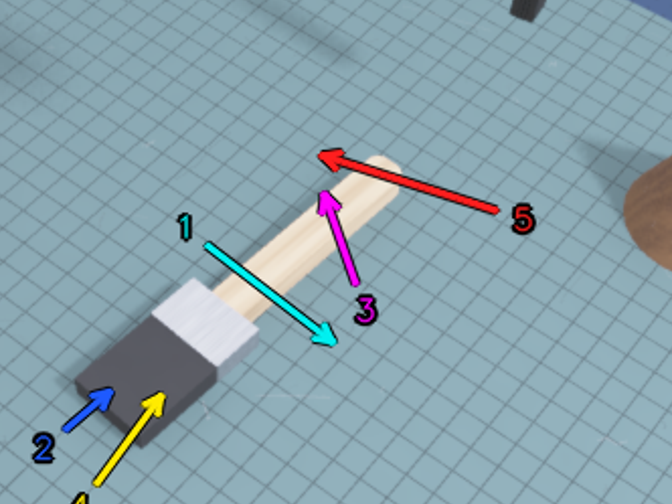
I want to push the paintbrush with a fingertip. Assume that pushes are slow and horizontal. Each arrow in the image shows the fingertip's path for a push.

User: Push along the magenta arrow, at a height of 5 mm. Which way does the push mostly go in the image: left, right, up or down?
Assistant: up

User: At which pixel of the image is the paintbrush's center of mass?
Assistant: [233, 305]

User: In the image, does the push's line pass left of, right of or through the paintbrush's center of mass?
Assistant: Right of it

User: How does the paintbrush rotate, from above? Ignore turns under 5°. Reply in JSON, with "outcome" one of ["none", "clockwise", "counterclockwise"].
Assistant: {"outcome": "counterclockwise"}
